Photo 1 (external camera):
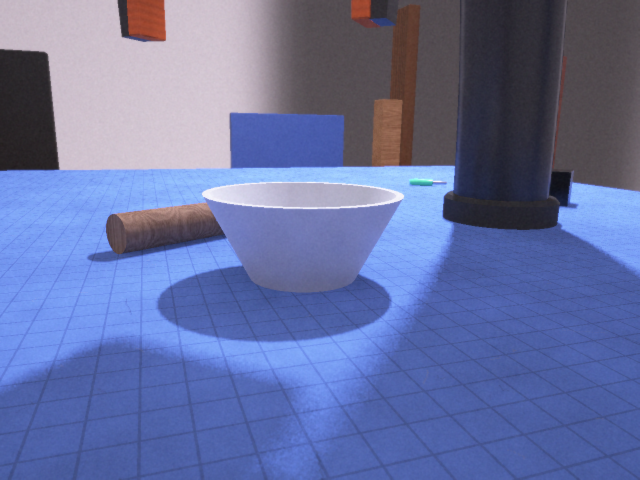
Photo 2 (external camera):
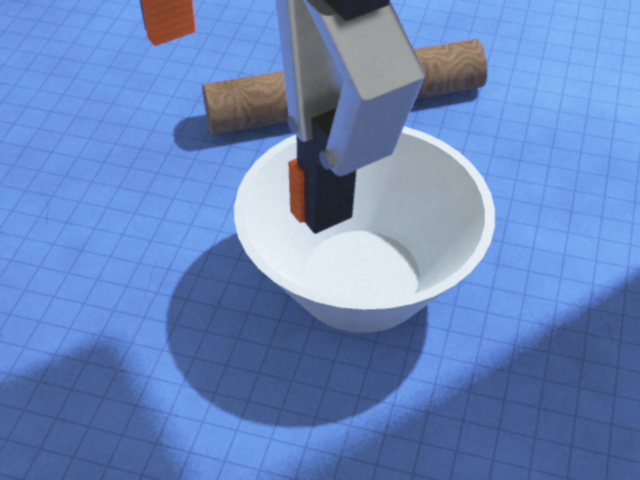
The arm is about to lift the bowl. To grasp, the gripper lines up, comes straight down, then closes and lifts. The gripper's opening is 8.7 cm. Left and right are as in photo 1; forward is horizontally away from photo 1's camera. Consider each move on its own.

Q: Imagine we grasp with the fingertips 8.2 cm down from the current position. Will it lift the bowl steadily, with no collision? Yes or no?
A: No

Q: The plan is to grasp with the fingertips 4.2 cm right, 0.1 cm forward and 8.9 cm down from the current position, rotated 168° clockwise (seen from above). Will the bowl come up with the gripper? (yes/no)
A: no

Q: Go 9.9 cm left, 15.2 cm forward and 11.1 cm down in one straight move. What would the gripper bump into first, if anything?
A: The bowl
